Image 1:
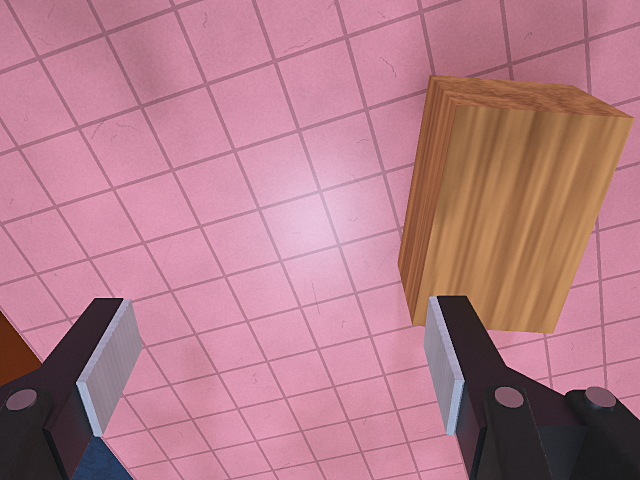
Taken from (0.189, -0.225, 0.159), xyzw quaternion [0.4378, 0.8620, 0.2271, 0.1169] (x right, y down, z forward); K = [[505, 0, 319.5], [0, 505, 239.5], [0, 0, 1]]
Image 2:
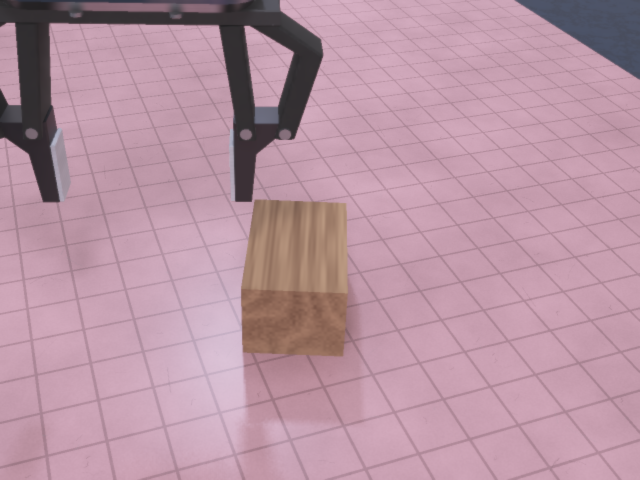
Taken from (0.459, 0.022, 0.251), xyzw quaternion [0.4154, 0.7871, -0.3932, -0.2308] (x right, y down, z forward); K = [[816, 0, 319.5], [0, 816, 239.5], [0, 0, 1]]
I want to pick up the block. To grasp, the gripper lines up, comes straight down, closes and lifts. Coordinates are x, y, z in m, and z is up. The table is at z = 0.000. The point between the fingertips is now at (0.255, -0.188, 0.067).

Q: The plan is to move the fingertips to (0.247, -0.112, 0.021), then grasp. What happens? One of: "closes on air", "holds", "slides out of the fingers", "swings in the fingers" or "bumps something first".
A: closes on air

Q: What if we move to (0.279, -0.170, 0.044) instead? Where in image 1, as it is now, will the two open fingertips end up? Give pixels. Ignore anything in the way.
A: (182, 354) and (405, 352)

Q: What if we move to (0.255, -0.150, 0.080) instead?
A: (270, 437) and (560, 435)
